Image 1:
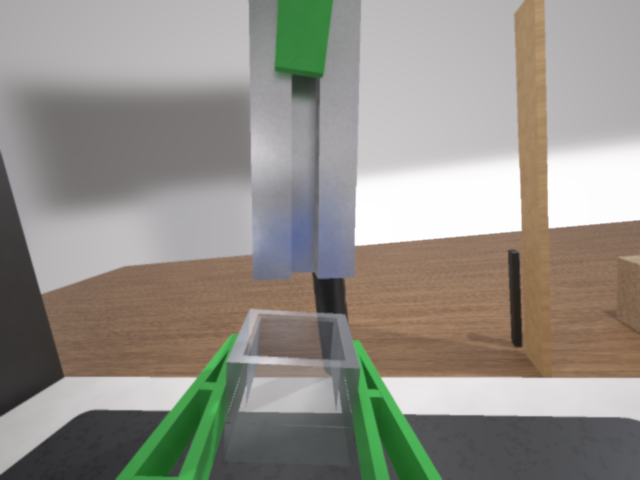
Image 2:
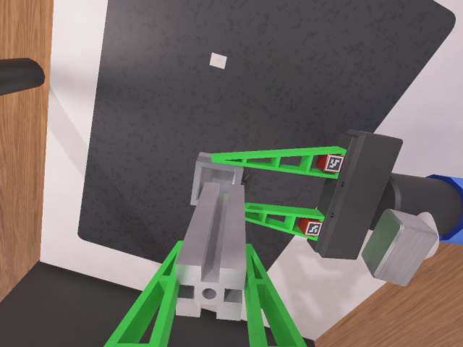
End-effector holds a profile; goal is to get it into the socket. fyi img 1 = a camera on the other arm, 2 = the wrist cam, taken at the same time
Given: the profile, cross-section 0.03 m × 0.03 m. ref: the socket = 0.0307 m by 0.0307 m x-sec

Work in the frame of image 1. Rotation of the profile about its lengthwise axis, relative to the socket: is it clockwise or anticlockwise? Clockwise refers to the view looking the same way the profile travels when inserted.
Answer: Anticlockwise
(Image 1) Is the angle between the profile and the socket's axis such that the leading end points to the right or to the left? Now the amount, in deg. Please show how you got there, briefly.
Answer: Leading end at (300, 268)
50 mm back along its center line: (301, 115)
If it were straight, that would be at (311, 113)
The difference has a component of 10.1 px to the left
At about 3.17 px/mm, that's 10.1 / 3.17 = 3.2 mm
Its tail end leans asin(3.2 / 50) = 4° that way, so its leading end points to the right
So: Right, 4°
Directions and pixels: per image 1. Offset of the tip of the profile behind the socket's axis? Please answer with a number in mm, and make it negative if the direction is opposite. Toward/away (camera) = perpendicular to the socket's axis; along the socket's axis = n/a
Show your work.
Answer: Image 1: leading end at (300, 268), socket at (296, 334)
Image 2: leading end at (223, 201), socket at (216, 187)
Let g be the gap along the axis, d the offset away from image 1's camera, and s the offset to the right in image 1
s ≈ -0.1 mm
In image 1 it looks 21.5 mm out along the axis: 0.89 g + 0.45 d = 21.5
In image 2 it looks 6.4 mm across the axis (right is positive): -1.0 d + 0.07 s = 6.4
Solving: g = 27.4 mm, d = -6.4 mm
So: -6.4
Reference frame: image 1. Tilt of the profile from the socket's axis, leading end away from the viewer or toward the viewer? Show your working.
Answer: Leading end at (300, 268)
50 mm back along its center line: (301, 115)
If it were straight, that would be at (311, 113)
The difference has a component of 1.8 px away from the viewer
At about 0.61 px/mm, that's 1.8 / 0.61 = 3.0 mm
Its tail end leans asin(3.0 / 50) = 3° that way, so its leading end points toward the viewer
So: Toward
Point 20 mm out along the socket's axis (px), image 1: (299, 282)
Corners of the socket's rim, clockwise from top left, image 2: (201, 168), (236, 173), (230, 204), (197, 200)
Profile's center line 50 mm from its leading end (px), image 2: (217, 240)
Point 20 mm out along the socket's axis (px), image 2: (215, 196)
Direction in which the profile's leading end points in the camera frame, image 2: [0.04, -0.36, 0.93]
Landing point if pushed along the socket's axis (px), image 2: (223, 188)
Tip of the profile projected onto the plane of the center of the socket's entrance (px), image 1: (295, 342)
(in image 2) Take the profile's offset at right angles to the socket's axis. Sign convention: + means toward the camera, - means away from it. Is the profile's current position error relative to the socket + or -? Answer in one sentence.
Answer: The error is -.
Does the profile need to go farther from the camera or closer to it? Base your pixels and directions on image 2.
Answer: Closer to the camera, by 0.8 mm.
